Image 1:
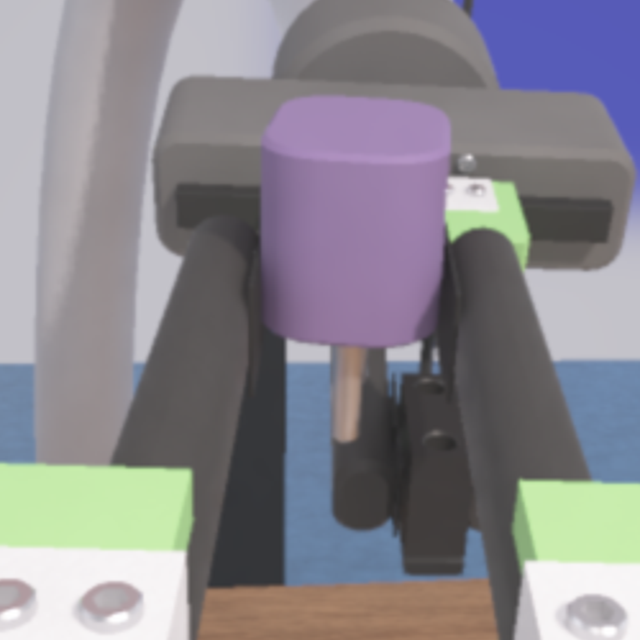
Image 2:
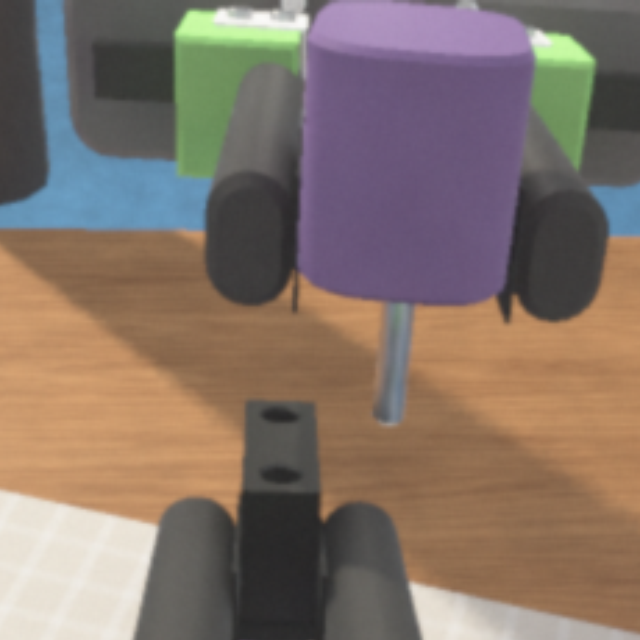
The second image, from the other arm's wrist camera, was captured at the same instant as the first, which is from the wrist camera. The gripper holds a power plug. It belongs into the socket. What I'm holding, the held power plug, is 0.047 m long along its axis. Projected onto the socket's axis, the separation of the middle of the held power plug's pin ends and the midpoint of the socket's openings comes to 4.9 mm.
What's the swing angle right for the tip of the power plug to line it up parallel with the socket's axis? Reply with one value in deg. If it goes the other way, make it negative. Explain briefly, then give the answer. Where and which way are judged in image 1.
Tip at [349, 408]
30 mm back along its center line: [355, 232]
If it were straight, that would be at [357, 234]
The difference has a component of 1.8 px left
At about 6.63 px/mm, that's 1.8 / 6.63 = 0.3 mm
Its tail end leans asin(0.3 / 30) = 1° that way, so its tip points right
=> -1
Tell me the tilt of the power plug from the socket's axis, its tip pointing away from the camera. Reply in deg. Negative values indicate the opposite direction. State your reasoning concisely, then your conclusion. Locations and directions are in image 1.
If it were straight, the power plug would be seen about 61° from end-on
It's seen about 62° from end-on
Its tail end leans 62 - 61 = 1° away from the camera, so its tip points towards the camera
=> -1
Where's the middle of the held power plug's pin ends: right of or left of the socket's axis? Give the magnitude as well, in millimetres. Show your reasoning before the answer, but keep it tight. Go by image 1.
Tip at [349, 408], socket at [435, 412]
Gap along the axis ≈ 4.9 mm
Pushed straight in, it lands at [348, 433]
Its miss has a component of 86.0 px left
Scale that way ≈ 5.93 px/mm
Offset = 86.0 / 5.93 = 14.5 mm
=> Left, 14.5 mm
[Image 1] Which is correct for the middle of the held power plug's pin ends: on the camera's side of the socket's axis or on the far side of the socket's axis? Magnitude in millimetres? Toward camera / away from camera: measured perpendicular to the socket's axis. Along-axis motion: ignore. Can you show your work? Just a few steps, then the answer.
Image 1: tip at [349, 408], socket at [435, 412]
Image 2: tip at [389, 391], socket at [280, 442]
Let g be the gap along the axis, d the offset away from image 1's camera, and s the offset to the right in image 1
s ≈ -14.5 mm
In image 1 it looks -0.5 mm out along the axis: 0.87 g + 0.49 d + 0.02 s = -0.5
In image 2 it looks 7.8 mm out along the axis: 0.91 g - 0.42 d + 0.03 s = 7.8
Solving: g = 4.9 mm, d = -9.1 mm
=> Camera's side, 9.1 mm
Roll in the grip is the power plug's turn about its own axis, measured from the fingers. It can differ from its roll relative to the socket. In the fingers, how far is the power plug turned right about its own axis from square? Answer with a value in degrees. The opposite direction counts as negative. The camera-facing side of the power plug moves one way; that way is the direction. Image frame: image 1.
-4
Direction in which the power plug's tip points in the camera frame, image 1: [-0.05, 0.89, 0.45]
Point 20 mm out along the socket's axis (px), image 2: [285, 299]
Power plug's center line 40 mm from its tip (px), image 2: [417, 86]
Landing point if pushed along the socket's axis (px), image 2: [387, 423]
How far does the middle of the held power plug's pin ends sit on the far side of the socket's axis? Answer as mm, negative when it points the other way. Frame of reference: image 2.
8.8
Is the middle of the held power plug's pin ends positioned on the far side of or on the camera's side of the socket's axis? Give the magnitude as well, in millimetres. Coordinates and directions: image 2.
Far side, 8.8 mm
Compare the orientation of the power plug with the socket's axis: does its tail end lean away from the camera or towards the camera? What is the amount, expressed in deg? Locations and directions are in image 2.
Towards, 1°
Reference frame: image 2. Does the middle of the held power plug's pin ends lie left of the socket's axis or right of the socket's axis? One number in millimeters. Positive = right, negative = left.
14.7
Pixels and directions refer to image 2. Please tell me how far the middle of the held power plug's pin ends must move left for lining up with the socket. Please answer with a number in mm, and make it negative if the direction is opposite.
14.7
